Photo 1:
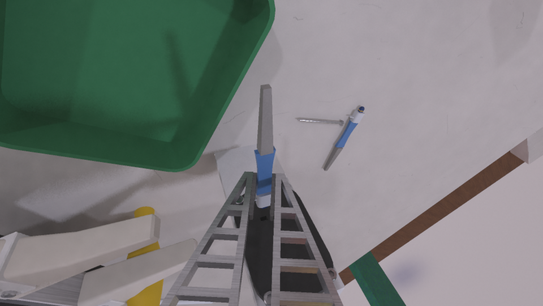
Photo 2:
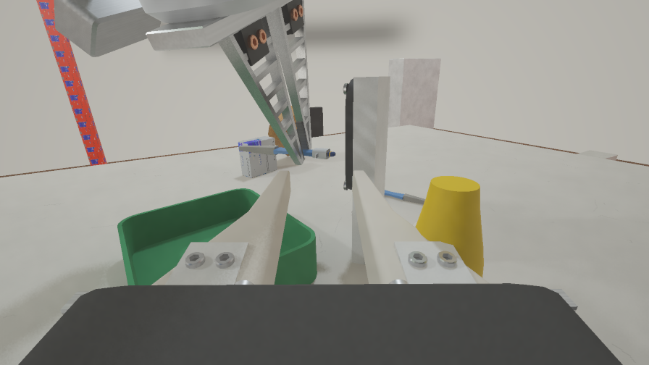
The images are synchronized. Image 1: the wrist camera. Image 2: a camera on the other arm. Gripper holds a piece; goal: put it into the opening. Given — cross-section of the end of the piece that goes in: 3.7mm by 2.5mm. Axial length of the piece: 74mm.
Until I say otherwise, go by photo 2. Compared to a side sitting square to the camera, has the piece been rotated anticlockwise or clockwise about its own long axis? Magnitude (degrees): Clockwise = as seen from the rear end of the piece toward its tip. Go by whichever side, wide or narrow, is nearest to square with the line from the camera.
Hard to tell from this view: probably between 83 degrees clockwise and 0 degrees. I'd look again from closer, or from another side.
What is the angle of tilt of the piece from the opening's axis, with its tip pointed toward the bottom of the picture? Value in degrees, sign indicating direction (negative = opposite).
0
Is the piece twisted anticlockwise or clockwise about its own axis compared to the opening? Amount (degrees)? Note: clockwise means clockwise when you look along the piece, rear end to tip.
Unclear from this view: probably between 9 degrees clockwise and 31 degrees anticlockwise. I'd look again from closer, or from another side.
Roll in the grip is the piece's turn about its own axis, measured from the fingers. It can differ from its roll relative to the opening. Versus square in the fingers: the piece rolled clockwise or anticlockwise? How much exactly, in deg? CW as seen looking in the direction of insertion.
Can't tell exactly from this view: probably between 11 degrees anticlockwise and 52 degrees anticlockwise. A closer look or another angle would help.
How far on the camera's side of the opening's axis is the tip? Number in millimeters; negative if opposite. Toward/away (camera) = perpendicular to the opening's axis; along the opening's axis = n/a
0.0
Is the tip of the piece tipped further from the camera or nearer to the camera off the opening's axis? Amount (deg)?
0 degrees
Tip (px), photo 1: (264, 207)
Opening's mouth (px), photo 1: (263, 218)
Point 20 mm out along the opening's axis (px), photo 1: (264, 198)
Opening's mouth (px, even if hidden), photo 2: (352, 155)
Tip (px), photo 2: (335, 154)
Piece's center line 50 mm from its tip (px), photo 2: (268, 150)
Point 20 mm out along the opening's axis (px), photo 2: (322, 153)
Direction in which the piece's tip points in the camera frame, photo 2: [0.94, 0.10, -0.33]
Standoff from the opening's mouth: 11.4 mm
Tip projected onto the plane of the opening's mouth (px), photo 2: (352, 155)
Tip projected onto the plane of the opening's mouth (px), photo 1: (263, 218)
